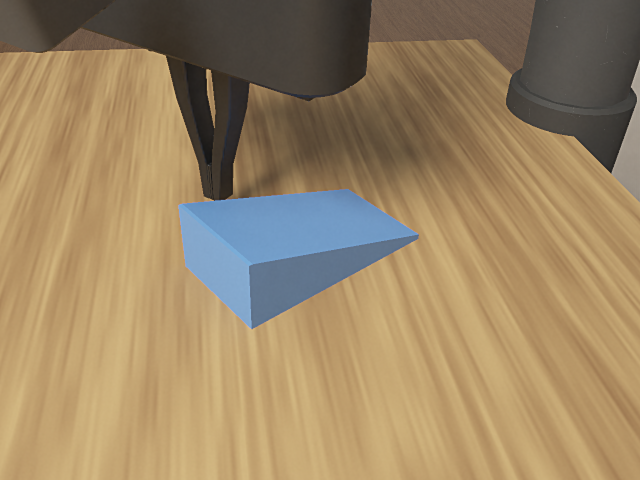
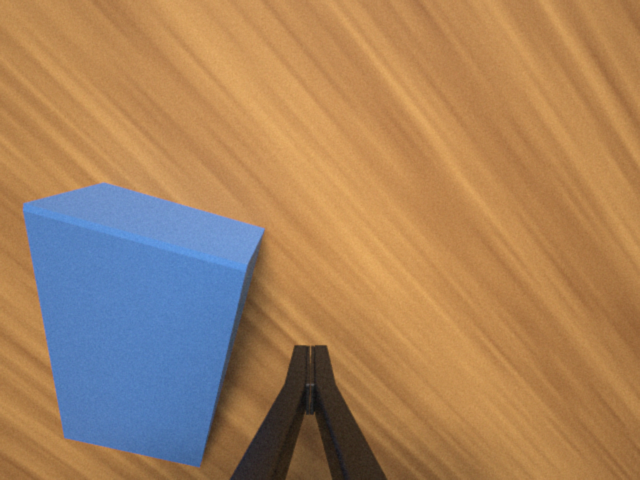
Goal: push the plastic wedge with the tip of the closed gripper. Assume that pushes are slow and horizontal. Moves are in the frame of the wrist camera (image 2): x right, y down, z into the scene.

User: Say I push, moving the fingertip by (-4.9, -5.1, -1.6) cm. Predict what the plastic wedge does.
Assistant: It slides, and turns counterclockwise by about 35° (seen from above).

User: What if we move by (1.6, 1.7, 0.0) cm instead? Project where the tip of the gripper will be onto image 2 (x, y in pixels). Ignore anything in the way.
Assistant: (355, 405)

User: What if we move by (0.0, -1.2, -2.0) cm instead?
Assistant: (308, 339)
